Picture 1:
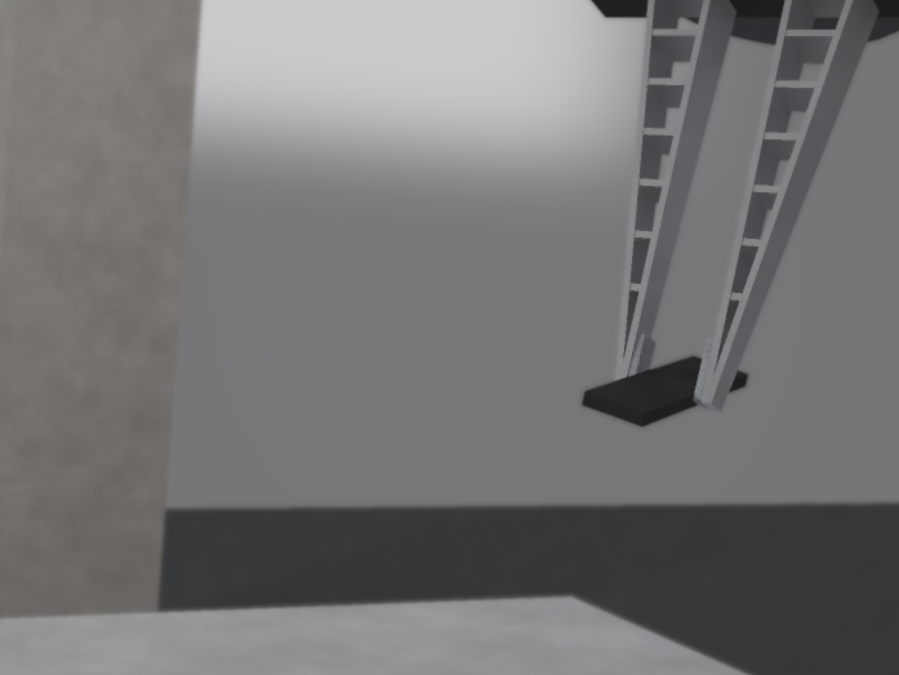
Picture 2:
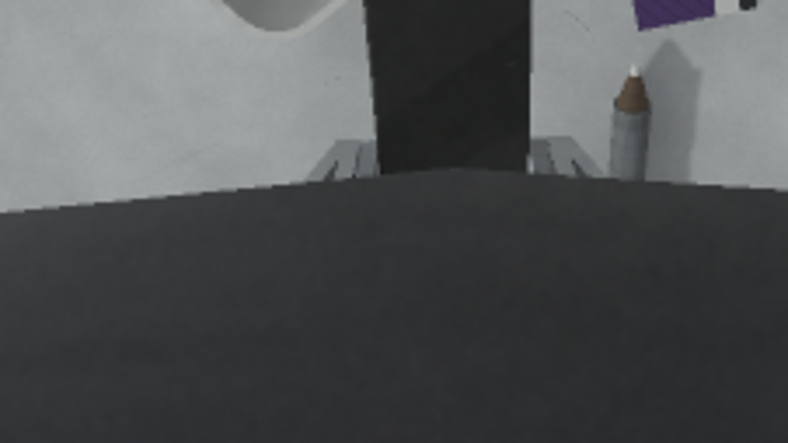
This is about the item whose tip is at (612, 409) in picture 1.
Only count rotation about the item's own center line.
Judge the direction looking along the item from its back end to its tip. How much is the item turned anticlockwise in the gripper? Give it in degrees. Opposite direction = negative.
12

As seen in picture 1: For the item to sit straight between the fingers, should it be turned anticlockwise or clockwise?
anticlockwise

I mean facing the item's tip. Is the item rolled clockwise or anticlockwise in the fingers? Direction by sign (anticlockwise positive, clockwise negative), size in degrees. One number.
-12
